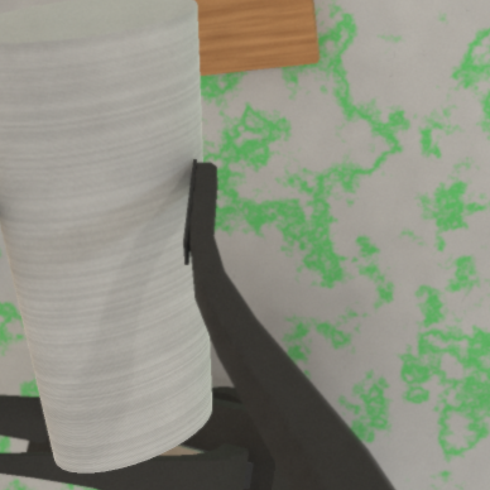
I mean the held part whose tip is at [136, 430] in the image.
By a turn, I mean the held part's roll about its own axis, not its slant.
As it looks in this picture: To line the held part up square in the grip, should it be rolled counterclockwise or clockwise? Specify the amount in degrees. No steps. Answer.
clockwise, 26°
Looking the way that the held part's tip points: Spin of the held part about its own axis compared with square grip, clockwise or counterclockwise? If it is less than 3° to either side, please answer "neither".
counterclockwise
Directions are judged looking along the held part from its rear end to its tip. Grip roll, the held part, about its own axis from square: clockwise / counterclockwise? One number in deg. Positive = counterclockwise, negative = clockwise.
26
